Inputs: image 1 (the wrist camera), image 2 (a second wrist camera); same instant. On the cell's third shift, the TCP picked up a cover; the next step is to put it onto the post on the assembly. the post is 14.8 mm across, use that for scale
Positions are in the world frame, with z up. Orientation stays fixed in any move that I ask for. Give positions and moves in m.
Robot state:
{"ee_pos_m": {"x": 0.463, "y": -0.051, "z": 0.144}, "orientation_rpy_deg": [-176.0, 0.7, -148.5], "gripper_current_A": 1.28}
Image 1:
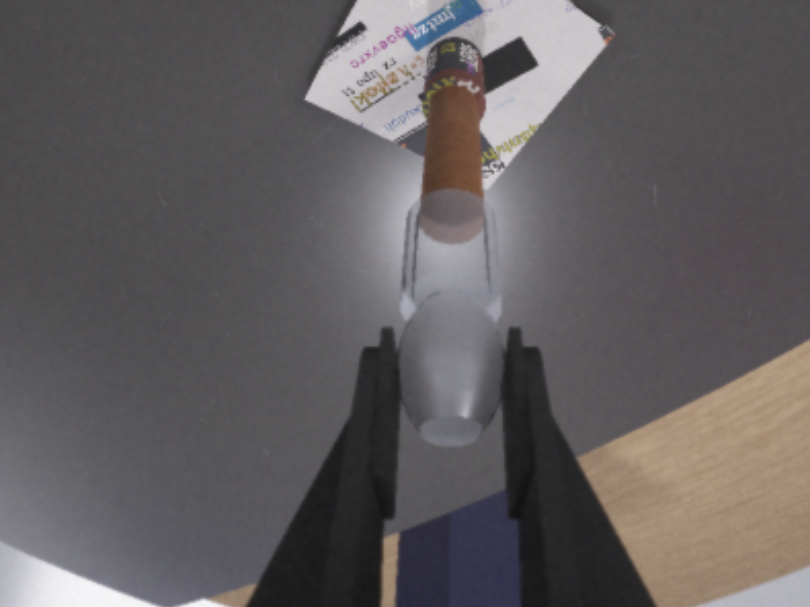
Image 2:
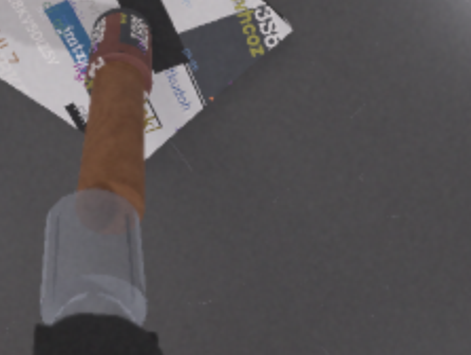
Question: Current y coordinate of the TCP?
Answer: -0.051 m
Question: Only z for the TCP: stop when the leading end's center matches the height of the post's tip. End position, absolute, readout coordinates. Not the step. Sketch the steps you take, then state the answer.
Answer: Now at {"x": 0.463, "y": -0.051, "z": 0.144}
Move by {"x": 0.000, "y": 0.000, "z": -0.006}
x: 0.463 + 0.000 = 0.463
y: -0.051 + 0.000 = -0.051
z: 0.144 - 0.006 = 0.138
Answer: {"x": 0.463, "y": -0.051, "z": 0.138}
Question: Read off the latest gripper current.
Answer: 1.28 A
